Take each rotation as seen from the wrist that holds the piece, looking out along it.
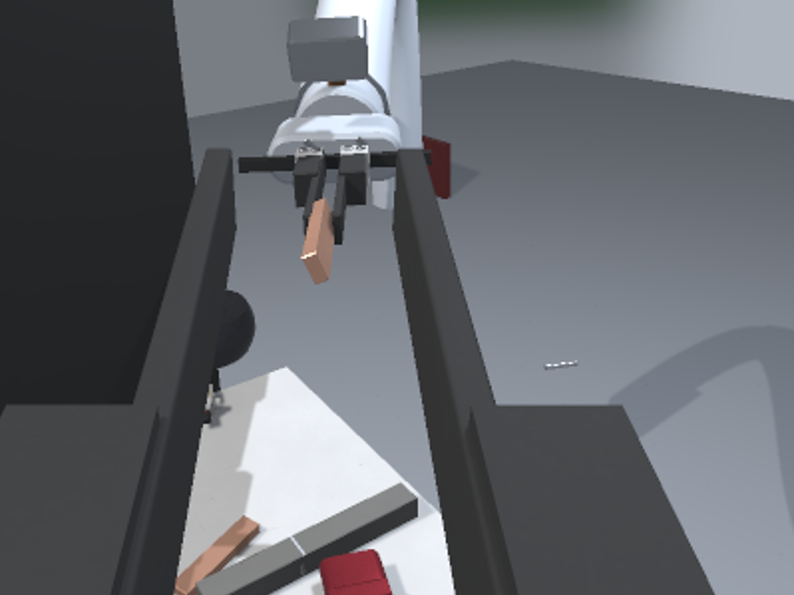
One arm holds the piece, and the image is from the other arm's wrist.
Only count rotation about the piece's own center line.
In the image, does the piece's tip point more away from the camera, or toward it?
Toward
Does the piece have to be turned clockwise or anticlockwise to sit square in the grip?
Anticlockwise
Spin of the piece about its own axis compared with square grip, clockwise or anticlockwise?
Clockwise
